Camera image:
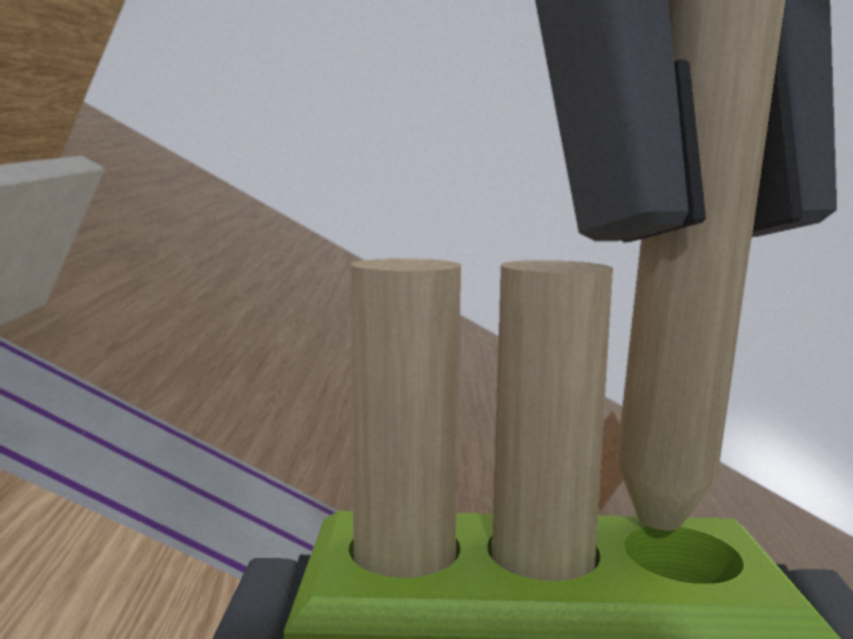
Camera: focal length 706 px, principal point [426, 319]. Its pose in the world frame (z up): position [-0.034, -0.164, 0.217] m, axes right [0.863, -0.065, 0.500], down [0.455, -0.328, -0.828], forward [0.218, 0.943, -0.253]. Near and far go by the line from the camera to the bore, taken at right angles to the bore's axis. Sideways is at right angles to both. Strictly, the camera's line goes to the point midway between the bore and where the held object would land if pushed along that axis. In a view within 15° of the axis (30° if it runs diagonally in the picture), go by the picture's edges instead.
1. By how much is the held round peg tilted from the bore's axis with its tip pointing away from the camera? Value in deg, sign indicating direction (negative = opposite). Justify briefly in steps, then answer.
If it were straight, the held round peg would be seen about 65° from end-on
It's seen about 66° from end-on
Its back end leans 66 - 65 = 1° away from the camera, so its tip points towards the camera
=> -1
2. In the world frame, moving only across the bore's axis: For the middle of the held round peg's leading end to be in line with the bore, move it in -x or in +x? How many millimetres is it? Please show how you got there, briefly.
Move right ≈ 2.8 mm, along [0.77, -0.41, 0.49]
Move away from the camera ≈ -5.5 mm, along [0.43, 0.90, 0.09]
x: 2.8 × 0.77 + -5.5 × 0.43 = -0.2 mm
=> -x, 0.2 mm
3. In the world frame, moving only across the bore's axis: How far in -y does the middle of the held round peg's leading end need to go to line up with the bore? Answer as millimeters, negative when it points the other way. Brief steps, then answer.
Move right ≈ 2.8 mm, along [0.77, -0.41, 0.49]
Move away from the camera ≈ -5.5 mm, along [0.43, 0.90, 0.09]
y: 2.8 × -0.41 + -5.5 × 0.9 = -6.1 mm
=> +6.1
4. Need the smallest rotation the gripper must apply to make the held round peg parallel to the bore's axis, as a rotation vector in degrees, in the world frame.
[0, -3, 0]
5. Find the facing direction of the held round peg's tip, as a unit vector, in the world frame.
[0.44, -0.14, -0.89]
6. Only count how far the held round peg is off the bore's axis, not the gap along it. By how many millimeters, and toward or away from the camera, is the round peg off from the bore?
5.5 mm away from the camera.
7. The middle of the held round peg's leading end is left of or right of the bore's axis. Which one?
left
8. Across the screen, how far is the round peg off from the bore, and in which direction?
2.8 mm to the left
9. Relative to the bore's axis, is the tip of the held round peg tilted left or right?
left
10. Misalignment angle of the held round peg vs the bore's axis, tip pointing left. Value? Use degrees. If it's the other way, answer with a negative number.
+2
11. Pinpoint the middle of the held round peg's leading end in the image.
[659, 520]
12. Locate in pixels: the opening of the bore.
[682, 552]
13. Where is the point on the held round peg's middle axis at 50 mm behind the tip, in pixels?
[714, 84]
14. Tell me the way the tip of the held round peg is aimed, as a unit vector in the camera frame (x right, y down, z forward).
[-0.05, 0.98, 0.19]
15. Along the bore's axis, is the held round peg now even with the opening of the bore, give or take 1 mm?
yes
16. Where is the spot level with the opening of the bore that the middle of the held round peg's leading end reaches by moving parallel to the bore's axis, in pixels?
[658, 526]
